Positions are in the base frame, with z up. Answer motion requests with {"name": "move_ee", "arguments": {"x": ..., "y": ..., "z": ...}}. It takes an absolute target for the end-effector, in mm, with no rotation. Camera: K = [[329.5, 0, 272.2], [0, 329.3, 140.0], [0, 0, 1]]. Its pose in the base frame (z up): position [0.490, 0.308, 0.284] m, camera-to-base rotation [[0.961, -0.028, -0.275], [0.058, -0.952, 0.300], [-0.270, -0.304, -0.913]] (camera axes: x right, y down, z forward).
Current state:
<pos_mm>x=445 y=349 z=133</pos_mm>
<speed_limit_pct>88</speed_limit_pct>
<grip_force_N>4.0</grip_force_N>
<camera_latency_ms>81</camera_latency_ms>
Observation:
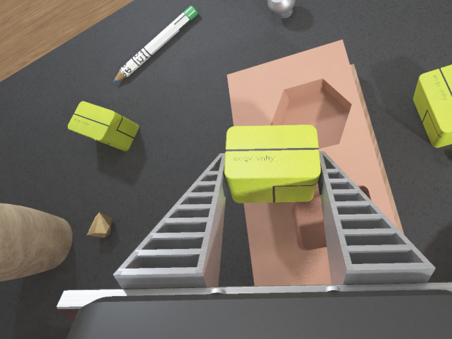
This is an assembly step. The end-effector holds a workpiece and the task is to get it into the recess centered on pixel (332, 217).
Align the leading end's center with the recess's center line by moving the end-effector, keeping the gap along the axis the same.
{"name": "move_ee", "arguments": {"x": 476, "y": 331, "z": 133}}

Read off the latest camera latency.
81 ms
